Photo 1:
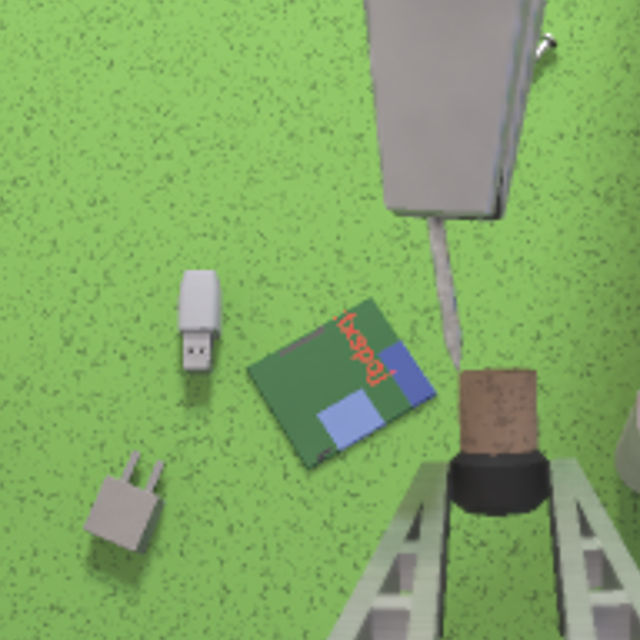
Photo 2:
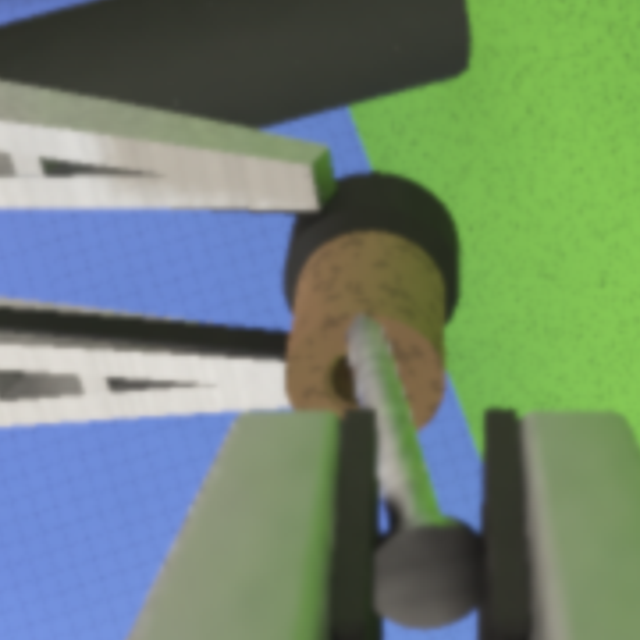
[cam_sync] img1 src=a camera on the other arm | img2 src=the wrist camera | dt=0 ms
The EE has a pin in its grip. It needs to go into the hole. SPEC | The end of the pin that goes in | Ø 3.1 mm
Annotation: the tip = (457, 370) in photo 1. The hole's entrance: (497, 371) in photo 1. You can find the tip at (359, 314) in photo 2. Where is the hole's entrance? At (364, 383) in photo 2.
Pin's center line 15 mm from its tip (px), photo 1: (444, 285)
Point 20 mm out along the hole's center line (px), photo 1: (495, 254)
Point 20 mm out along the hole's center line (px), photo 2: (353, 551)
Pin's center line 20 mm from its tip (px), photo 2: (392, 435)
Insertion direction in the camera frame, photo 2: [0.00, -0.65, 0.76]
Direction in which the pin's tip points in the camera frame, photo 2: [-0.15, -0.51, 0.85]
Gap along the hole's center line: 0.0002 m
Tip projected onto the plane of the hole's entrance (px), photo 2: (360, 313)
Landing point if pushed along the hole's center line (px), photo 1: (457, 371)

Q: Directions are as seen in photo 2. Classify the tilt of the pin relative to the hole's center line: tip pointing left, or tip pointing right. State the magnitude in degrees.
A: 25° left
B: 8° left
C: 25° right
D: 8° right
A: B

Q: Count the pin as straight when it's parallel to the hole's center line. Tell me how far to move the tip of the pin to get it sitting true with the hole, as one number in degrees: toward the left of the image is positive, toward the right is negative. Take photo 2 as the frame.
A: -8°

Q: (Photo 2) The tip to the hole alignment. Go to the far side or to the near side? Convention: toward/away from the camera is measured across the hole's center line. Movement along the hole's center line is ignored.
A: Far side

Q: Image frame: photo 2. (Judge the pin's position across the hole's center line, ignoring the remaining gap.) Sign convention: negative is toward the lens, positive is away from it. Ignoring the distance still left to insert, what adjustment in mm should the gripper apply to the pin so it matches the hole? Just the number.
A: 6.6

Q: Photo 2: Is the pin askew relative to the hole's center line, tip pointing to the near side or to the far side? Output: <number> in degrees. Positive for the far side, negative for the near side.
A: 10

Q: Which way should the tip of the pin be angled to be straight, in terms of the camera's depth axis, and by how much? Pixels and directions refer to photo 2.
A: Toward the camera, 10°

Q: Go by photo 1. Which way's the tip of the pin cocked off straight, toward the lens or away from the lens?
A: Toward

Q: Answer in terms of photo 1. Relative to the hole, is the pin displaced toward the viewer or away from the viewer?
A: Away from the viewer
